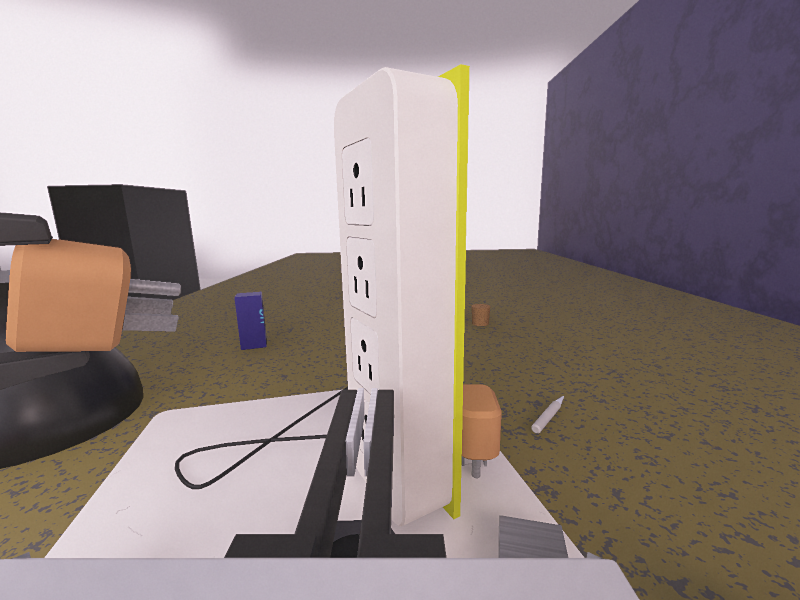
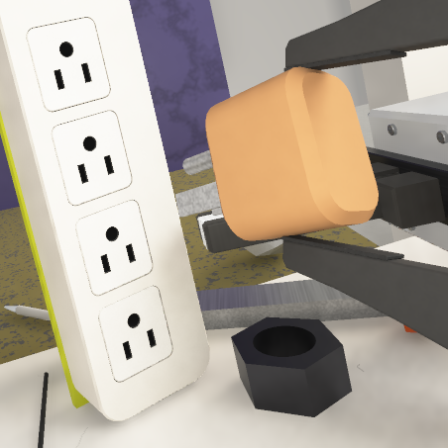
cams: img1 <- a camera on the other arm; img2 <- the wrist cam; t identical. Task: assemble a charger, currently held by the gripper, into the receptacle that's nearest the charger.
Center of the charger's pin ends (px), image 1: (176, 303)
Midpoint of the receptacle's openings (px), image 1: (360, 275)
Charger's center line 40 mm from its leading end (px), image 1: (32, 294)
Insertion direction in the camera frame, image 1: [0.87, -0.13, 0.48]
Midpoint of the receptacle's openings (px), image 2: (93, 157)
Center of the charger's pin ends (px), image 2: (191, 187)
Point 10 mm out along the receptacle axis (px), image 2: (105, 157)
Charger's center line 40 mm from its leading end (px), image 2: (321, 146)
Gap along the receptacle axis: 73 mm
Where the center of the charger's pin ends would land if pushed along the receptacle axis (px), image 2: (76, 175)
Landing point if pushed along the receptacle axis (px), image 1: (353, 283)

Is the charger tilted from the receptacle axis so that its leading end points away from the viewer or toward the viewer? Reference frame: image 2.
Toward

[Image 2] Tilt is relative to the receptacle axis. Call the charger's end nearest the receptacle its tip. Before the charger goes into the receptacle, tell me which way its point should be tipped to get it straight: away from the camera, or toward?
Away

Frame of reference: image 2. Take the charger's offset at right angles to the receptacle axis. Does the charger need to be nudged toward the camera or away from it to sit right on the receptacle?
Away from it

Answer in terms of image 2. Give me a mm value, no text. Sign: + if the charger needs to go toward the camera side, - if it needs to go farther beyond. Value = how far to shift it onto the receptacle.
-7

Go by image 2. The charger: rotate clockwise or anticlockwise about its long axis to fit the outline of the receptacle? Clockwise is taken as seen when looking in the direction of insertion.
Anticlockwise

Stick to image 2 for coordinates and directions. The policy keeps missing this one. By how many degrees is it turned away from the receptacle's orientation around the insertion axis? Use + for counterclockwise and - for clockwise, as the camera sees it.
-16°

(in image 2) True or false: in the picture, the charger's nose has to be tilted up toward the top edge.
True

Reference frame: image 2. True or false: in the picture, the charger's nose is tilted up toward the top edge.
False

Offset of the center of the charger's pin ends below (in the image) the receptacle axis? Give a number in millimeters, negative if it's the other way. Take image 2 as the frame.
8

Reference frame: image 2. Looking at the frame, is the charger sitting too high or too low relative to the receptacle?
Too low

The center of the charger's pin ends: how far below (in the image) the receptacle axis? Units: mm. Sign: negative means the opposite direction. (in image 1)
3
